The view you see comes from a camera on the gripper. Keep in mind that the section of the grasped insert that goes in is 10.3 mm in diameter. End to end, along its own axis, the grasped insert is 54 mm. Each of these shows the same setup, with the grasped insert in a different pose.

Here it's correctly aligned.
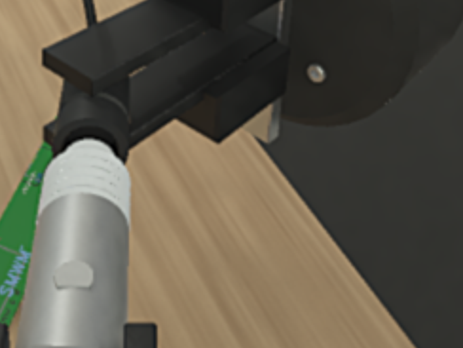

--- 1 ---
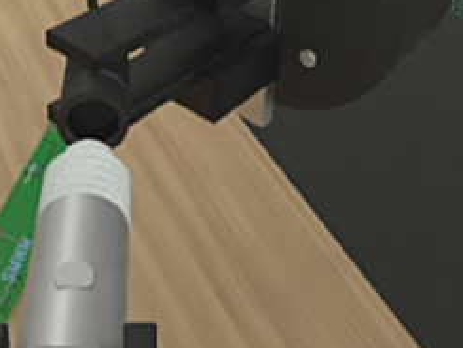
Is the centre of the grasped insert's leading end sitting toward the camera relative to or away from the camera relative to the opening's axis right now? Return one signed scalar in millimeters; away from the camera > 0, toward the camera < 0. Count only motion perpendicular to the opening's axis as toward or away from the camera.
0
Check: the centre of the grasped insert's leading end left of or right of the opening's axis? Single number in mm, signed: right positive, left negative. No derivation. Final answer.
0
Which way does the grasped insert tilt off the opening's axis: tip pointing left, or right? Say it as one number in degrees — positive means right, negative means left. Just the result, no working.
0

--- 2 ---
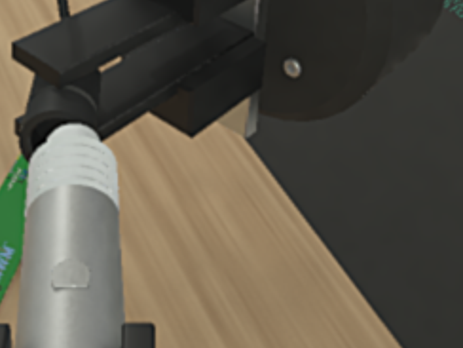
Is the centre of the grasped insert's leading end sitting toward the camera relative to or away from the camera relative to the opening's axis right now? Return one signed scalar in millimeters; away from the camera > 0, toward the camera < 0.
-3
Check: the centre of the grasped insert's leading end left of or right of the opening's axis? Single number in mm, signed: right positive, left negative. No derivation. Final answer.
3
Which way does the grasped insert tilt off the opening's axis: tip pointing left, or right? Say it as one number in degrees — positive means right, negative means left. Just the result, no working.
-5

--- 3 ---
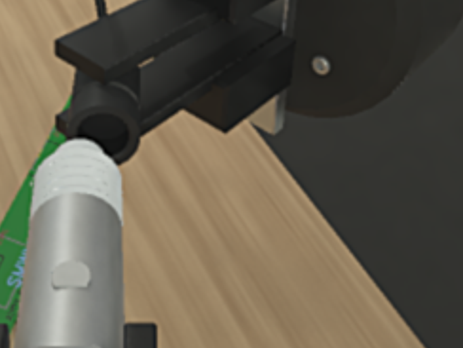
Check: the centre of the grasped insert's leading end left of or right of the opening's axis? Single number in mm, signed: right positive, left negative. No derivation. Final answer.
-4
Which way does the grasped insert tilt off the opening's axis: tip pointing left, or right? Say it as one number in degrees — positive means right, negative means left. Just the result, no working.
-3

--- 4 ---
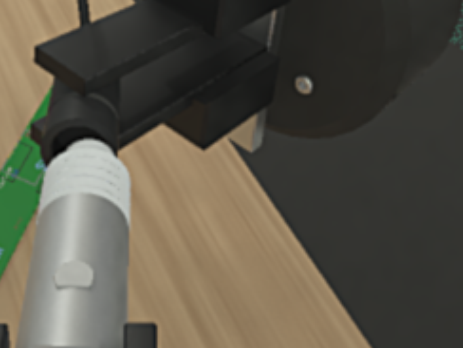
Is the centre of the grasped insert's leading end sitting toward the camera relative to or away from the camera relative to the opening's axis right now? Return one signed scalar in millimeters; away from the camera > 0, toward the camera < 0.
1
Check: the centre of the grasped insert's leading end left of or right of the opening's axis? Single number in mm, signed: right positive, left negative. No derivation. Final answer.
2
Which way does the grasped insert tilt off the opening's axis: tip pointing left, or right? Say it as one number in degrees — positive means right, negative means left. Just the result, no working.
0
